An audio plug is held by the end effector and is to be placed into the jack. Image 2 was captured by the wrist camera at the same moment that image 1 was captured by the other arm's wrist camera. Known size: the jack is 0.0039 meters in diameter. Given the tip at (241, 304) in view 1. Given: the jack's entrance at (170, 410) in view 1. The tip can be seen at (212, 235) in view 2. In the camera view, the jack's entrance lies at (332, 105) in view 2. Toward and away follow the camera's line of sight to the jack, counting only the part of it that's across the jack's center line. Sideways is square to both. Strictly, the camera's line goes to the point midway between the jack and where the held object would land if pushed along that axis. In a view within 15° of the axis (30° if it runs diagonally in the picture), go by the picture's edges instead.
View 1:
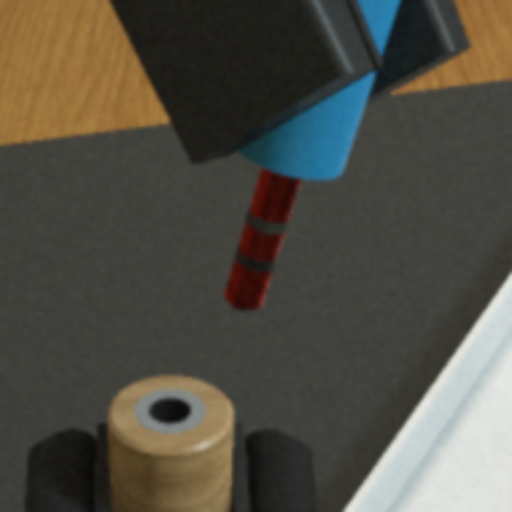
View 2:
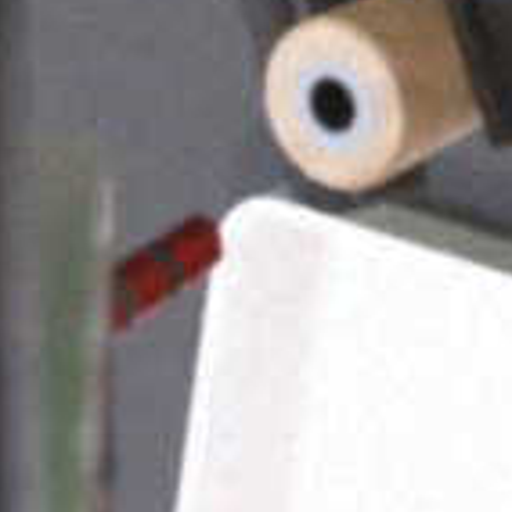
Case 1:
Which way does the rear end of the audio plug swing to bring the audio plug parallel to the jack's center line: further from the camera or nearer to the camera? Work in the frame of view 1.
Nearer
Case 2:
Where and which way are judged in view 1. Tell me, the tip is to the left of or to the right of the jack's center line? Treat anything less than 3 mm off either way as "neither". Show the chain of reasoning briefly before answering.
Tip at (241, 304), jack at (170, 410)
Gap along the axis ≈ 8.3 mm
Pushed straight in, it lands at (238, 381)
Its miss has a component of 67.8 px to the right
Scale that way ≈ 11.1 px/mm
Offset = 67.8 / 11.1 = 6.1 mm
So: Right
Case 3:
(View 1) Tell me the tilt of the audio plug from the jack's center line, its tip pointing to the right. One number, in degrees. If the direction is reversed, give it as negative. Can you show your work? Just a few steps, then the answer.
Tip at (241, 304)
10 mm back along its center line: (273, 199)
If it were straight, that would be at (245, 201)
The difference has a component of 28.7 px to the right
At about 12.21 px/mm, that's 28.7 / 12.21 = 2.4 mm
Its rear end leans asin(2.4 / 10) = 14° that way, so its tip points to the left
So: -14
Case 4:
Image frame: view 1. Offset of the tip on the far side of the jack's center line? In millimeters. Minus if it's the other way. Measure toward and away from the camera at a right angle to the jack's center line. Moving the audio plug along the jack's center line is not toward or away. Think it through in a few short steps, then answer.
View 1: tip at (241, 304), jack at (170, 410)
View 2: tip at (212, 235), jack at (332, 105)
Let g be the gap along the axis, d the offset away from view 1's camera, and s the offset to the right in view 1
s ≈ 6.1 mm
In view 1 it looks 9.2 mm out along the axis: 0.78 g + 0.62 d - 0.02 s = 9.2
In view 2 it looks 4.0 mm across the axis (down is positive): 1.0 d - 0.08 s = 4.0
Solving: g = 8.4 mm, d = 4.5 mm
So: 4.5
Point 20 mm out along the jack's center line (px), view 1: (168, 211)
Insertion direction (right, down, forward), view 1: [0.02, 0.76, 0.65]
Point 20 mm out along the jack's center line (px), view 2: (132, 200)
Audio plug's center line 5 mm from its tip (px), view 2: (152, 275)
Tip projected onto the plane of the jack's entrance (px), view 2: (288, 194)
